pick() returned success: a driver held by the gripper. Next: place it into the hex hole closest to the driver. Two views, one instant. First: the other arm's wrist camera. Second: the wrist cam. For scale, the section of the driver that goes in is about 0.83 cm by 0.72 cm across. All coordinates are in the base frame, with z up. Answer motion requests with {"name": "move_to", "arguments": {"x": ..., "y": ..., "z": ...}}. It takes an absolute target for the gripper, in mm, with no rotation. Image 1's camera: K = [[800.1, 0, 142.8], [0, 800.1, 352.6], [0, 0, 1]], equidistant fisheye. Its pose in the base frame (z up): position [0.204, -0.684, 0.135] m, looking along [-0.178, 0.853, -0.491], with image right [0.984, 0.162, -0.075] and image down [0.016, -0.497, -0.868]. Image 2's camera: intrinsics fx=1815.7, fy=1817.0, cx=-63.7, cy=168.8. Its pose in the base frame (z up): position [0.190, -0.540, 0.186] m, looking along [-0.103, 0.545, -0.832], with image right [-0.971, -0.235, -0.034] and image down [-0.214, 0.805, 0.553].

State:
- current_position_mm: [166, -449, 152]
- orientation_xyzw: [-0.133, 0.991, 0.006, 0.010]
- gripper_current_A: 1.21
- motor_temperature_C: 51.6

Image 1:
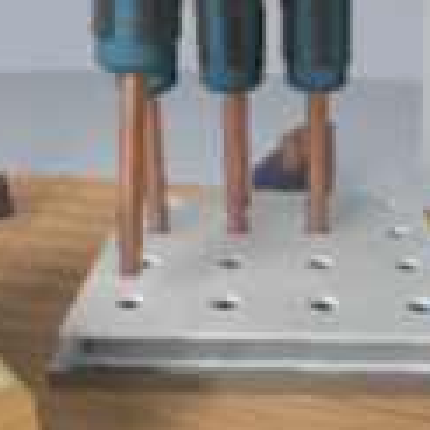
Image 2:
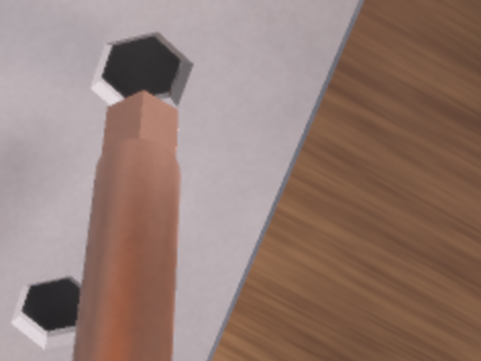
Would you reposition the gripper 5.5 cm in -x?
{"name": "move_to", "arguments": {"x": 111, "y": -449, "z": 152}}
